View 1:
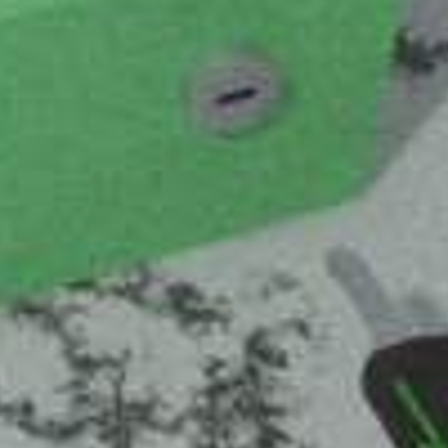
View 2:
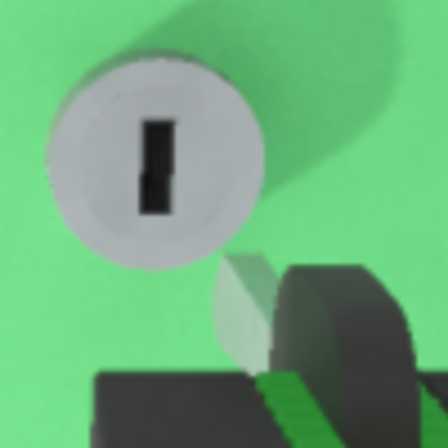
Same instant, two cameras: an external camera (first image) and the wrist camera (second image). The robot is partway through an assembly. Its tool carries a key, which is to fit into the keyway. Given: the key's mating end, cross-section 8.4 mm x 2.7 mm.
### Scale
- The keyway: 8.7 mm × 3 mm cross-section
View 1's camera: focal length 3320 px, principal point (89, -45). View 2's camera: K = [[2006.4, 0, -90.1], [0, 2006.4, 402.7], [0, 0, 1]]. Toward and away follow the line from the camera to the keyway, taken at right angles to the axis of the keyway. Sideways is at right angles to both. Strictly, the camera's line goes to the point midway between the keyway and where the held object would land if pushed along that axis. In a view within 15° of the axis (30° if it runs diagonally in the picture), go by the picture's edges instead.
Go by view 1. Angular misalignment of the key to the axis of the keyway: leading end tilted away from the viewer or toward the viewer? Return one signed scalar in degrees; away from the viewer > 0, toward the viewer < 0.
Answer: -1
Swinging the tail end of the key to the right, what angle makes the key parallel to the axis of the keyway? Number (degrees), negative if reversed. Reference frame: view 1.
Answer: -1
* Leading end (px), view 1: (332, 253)
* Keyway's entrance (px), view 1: (236, 96)
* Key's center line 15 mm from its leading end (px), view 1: (370, 310)
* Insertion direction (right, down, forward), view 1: [-0.41, -0.67, 0.62]
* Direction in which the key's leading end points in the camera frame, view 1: [-0.43, -0.66, 0.61]
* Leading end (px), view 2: (232, 301)
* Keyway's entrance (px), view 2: (157, 166)
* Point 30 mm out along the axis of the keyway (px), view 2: (200, 251)
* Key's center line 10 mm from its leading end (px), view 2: (256, 340)
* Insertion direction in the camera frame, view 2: [0.01, -0.33, 0.95]
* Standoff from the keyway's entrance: 43 mm
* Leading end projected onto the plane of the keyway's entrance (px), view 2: (163, 169)
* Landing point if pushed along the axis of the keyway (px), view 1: (234, 98)
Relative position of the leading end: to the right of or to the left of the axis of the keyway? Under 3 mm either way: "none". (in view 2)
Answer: none
